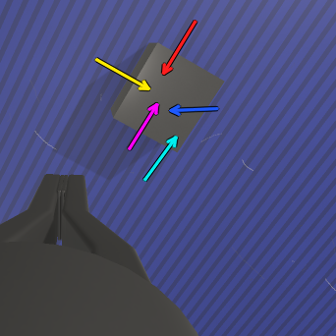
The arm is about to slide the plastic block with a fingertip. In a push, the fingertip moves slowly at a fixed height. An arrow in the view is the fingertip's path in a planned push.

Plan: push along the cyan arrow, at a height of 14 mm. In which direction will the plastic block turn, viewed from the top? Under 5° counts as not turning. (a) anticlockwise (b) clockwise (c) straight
a
